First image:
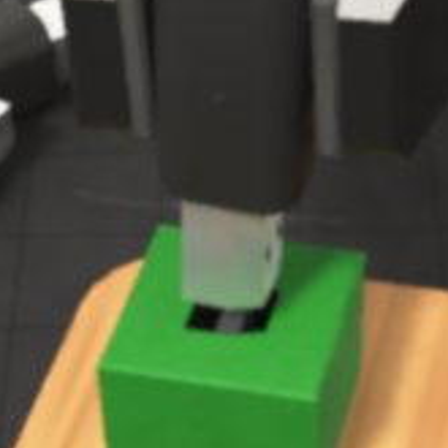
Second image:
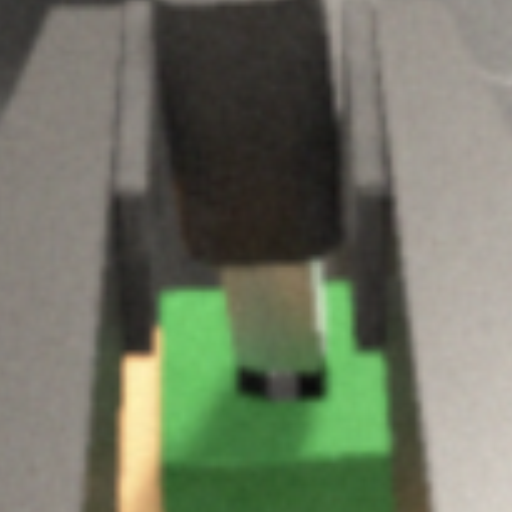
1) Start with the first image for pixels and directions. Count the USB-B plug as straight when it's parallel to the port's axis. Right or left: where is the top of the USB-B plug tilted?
right
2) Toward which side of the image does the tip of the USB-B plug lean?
Left
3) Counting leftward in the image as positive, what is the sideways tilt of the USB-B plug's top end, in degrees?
-2°
